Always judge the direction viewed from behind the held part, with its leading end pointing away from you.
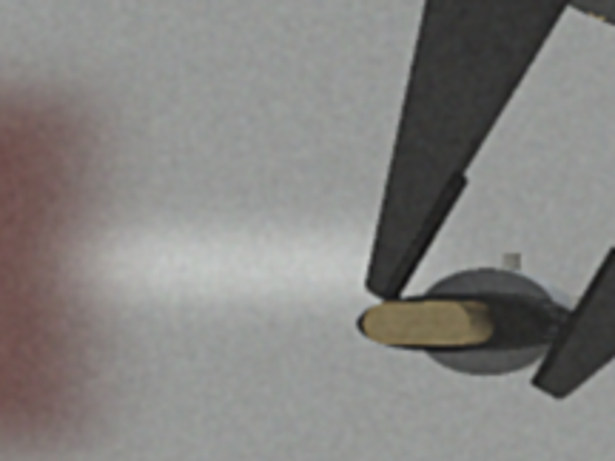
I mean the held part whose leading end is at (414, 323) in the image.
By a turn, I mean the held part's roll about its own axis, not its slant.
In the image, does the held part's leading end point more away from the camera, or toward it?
toward

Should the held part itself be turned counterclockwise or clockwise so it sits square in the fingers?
counterclockwise
